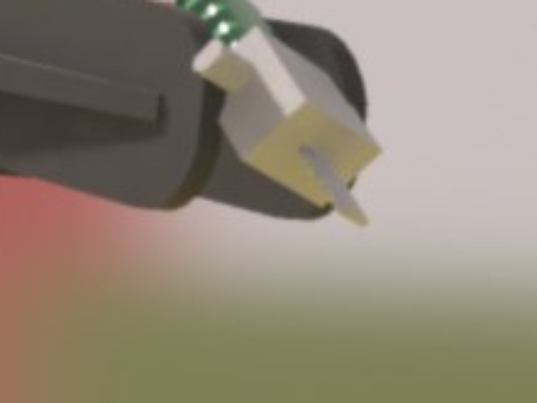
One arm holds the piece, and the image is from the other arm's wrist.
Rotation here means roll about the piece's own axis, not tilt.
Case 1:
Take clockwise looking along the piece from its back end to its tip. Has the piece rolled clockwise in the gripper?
no
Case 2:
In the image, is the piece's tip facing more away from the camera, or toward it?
toward
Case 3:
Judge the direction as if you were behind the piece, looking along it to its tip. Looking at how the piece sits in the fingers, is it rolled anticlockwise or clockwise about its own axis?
anticlockwise
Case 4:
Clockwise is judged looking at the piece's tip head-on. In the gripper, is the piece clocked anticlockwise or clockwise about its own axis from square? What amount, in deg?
clockwise, 24 degrees
